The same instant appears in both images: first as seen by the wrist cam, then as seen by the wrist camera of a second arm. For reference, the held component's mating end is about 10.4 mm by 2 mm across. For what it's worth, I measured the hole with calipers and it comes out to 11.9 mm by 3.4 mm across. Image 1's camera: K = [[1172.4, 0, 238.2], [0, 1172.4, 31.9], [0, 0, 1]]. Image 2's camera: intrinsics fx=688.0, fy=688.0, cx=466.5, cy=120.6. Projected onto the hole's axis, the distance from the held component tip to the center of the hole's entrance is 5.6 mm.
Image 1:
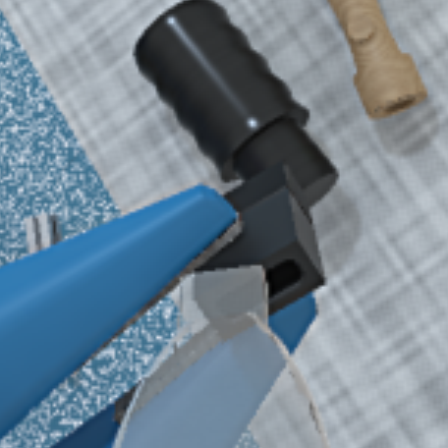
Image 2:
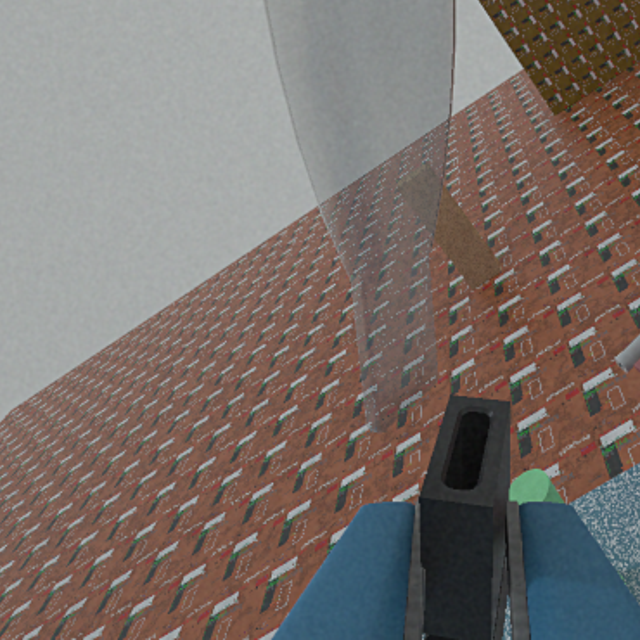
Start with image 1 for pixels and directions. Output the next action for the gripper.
Swing the held component's tail end 3° to the far side, pivoting on its tip. Roll it 24° counterclockwise, as seen from its tail end. Shift the held component 4.5 mm right and 5.2 mm to the far side. Then push it straight in.
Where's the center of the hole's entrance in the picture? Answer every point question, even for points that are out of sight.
(259, 291)
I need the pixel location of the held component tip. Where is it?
(223, 276)
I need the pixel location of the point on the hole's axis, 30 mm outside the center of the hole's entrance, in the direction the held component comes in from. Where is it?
(273, 422)
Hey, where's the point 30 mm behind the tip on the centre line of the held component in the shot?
(221, 398)
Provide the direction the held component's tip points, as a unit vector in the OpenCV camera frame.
[0.00, -0.20, 0.98]
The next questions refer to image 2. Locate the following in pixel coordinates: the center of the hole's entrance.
(469, 444)
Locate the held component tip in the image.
(404, 403)
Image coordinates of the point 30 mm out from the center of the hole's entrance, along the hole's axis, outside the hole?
(467, 187)
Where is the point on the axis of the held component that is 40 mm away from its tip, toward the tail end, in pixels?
(369, 28)
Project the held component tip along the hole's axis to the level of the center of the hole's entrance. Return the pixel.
(405, 447)
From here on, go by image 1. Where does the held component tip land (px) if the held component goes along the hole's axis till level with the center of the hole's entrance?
(222, 257)
